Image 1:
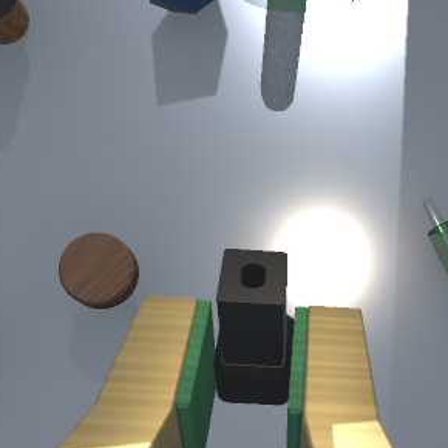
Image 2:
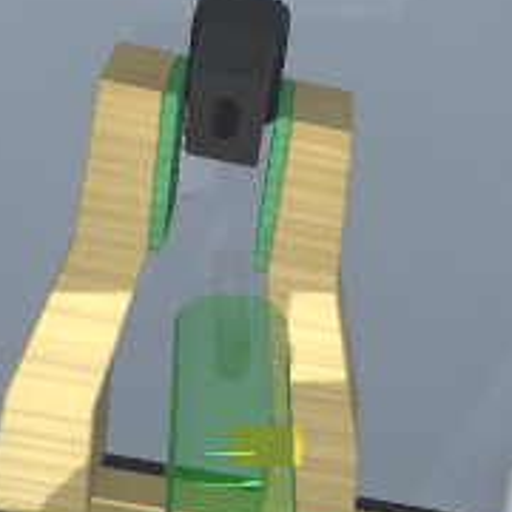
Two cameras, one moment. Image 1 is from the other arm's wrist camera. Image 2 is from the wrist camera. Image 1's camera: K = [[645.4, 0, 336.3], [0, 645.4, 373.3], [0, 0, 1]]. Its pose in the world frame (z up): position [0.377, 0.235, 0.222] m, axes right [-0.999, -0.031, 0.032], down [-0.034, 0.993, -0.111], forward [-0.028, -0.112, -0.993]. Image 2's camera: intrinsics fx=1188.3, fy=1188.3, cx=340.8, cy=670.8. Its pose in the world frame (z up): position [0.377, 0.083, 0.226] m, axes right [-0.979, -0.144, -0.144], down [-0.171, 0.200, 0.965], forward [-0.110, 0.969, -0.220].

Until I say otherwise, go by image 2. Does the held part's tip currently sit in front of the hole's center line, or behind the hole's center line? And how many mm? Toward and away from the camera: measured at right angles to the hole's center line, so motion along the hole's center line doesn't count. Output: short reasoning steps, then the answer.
Image 2: tip at (231, 260), hole at (225, 119)
Image 1: tip at (276, 99), hole at (253, 275)
Let g be the gap along the axis, d the offset away from image 2's camera, and s the offset to the right in image 2
s ≈ 3.4 mm
In image 2 it looks 13.3 mm out along the axis: 0.4 g + 0.92 d - 0.02 s = 13.3
In image 1 it looks 18.2 mm out along the axis: 0.7 g - 0.7 d - 0.11 s = 18.2
Solving: g = 28.6 mm, d = 2.1 mm
Final answer: behind, 2.1 mm
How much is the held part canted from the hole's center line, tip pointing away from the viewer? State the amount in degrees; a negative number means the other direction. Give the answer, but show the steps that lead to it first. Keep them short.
Tip at (231, 260)
30 mm back along its center line: (231, 463)
If it were straight, that would be at (204, 430)
The difference has a component of 30.0 px away from the viewer
At about 8.76 px/mm, that's 30.0 / 8.76 = 3.4 mm
Its rear end leans asin(3.4 / 30) = 7° that way, so its tip points toward the viewer
Final answer: -7
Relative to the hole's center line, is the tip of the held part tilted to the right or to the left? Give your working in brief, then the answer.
Tip at (231, 260)
30 mm back along its center line: (231, 463)
If it were straight, that would be at (204, 430)
The difference has a component of 33.2 px to the right
At about 11.03 px/mm, that's 33.2 / 11.03 = 3.0 mm
Its rear end leans asin(3.0 / 30) = 6° that way, so its tip points to the left
Final answer: left
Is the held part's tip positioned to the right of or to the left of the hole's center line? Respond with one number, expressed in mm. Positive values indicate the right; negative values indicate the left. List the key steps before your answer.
Tip at (231, 260), hole at (225, 119)
Gap along the axis ≈ 28.4 mm
Pushed straight in, it lands at (250, 142)
Its miss has a component of 28.6 px to the right
Scale that way ≈ 8.31 px/mm
Offset = 28.6 / 8.31 = 3.4 mm
Final answer: +3.4
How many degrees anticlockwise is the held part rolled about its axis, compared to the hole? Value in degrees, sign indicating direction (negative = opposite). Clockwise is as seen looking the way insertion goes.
+9
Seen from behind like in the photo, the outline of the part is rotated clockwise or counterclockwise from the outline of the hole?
counterclockwise
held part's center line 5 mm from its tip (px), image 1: (280, 56)
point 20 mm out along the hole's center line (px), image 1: (248, 153)
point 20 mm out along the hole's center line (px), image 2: (210, 197)
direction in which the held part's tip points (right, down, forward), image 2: [-0.05, -0.82, 0.56]
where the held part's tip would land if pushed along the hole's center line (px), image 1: (275, 288)
